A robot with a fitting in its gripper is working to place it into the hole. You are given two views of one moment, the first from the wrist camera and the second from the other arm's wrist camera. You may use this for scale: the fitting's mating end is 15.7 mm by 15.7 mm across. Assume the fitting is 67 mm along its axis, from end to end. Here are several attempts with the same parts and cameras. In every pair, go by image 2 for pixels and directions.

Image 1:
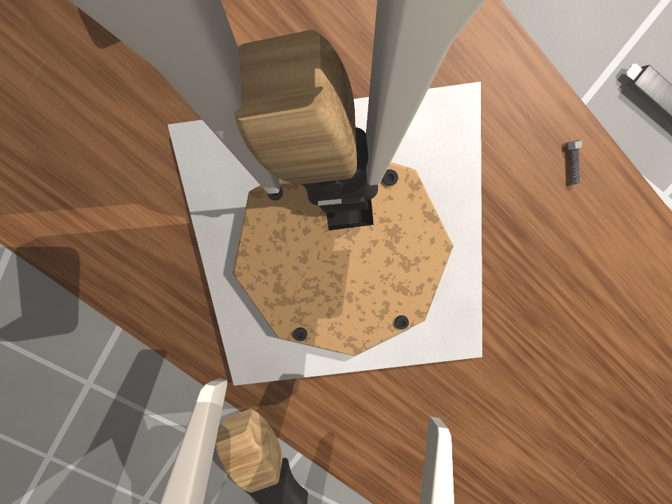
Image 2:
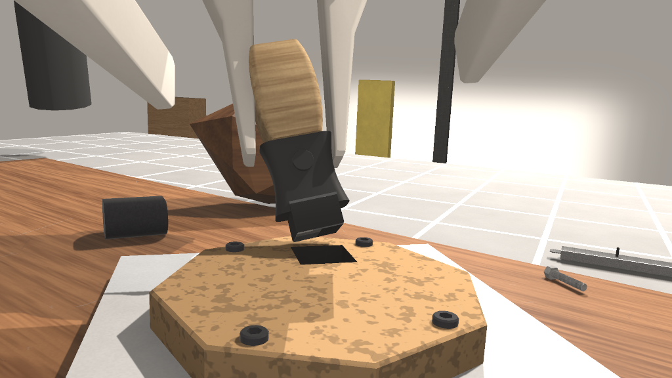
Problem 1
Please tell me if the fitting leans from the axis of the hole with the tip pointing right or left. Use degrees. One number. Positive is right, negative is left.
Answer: 15.9

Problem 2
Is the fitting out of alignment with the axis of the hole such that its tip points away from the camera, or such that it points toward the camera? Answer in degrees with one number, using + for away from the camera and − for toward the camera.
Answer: -25.2

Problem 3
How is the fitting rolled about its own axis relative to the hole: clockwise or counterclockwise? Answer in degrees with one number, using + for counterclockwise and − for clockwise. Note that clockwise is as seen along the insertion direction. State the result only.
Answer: -2.6

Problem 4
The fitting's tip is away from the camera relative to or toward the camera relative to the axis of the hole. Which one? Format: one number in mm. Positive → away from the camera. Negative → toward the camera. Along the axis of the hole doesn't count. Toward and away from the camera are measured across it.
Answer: 5.9

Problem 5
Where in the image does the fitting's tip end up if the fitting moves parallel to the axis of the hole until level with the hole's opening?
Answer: (317, 248)

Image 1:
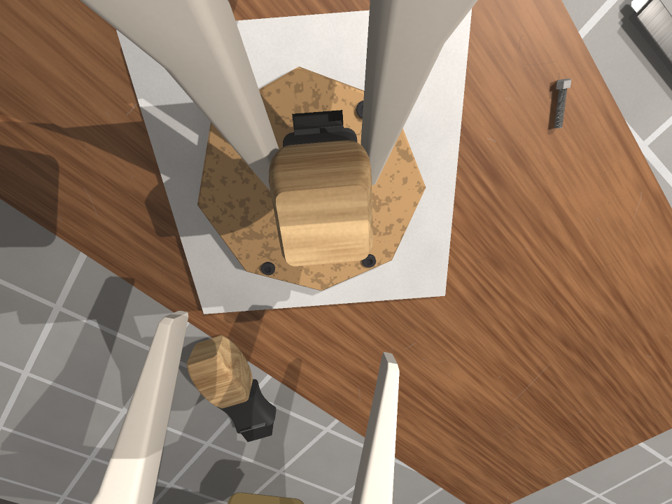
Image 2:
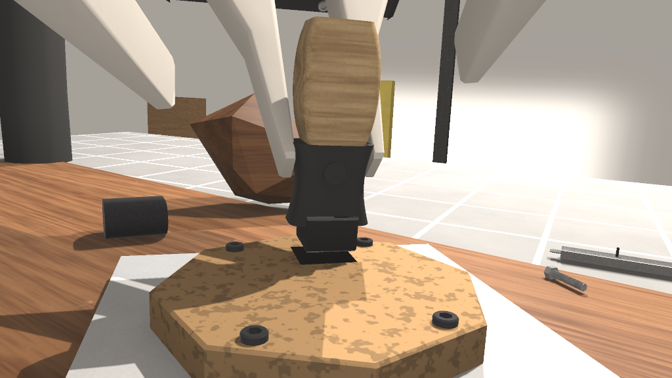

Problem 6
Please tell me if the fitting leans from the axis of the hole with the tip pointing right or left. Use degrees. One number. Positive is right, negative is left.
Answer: -1.3

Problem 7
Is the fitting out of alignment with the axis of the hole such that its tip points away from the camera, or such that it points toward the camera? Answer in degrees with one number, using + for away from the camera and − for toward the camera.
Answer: 1.6

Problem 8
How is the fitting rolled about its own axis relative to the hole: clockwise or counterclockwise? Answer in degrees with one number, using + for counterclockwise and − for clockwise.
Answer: 0.5

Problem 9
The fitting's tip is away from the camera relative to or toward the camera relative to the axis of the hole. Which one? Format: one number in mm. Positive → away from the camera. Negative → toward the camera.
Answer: -1.6

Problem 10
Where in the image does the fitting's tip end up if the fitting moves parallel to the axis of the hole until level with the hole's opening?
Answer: (324, 255)

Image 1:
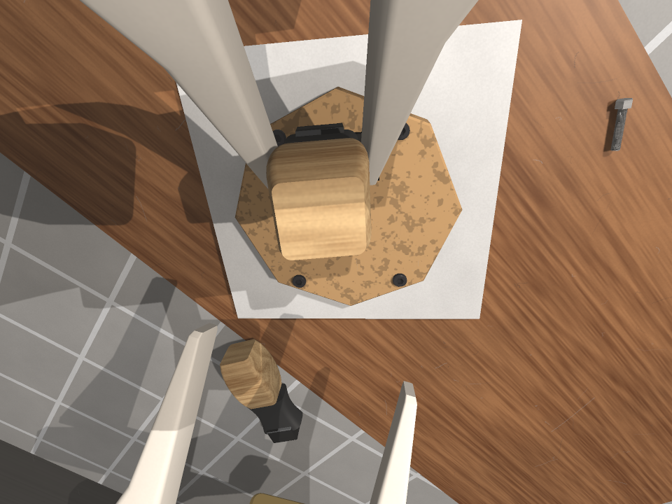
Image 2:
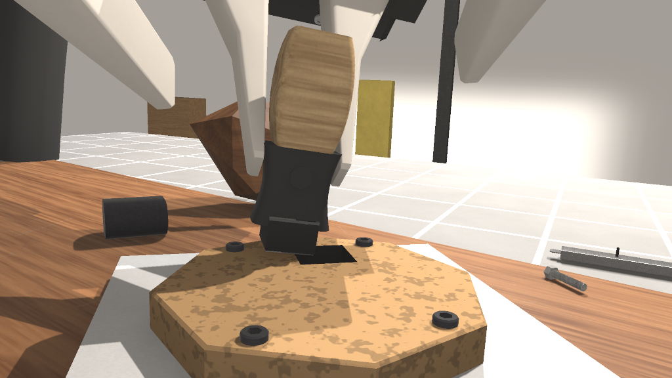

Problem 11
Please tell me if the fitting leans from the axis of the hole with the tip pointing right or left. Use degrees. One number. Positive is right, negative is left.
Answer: -7.4

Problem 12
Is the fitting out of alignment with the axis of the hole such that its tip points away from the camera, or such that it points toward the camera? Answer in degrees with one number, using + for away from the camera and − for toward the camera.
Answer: -1.6

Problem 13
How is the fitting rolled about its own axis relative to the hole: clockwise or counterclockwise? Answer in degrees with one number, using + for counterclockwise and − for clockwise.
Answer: 0.0

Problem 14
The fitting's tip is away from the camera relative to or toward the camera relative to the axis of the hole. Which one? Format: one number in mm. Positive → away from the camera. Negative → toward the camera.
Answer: 2.3

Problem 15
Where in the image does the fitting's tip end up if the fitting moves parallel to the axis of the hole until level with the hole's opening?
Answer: (285, 251)
